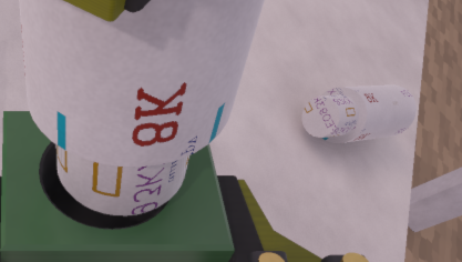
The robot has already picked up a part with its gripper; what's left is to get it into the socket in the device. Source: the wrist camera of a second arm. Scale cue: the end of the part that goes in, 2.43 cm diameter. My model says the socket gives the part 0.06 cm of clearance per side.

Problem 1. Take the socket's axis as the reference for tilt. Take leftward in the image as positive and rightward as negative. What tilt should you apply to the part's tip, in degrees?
5°
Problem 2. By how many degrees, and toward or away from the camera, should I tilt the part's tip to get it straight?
2 degrees, away from the camera.
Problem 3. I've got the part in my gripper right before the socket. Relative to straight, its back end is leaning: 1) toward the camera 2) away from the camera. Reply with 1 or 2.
2
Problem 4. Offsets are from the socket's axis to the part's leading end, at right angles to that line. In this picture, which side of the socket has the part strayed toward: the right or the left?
It has strayed toward the right.
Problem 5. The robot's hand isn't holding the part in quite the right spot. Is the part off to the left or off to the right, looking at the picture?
It's off to the right.
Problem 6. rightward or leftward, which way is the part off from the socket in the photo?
rightward
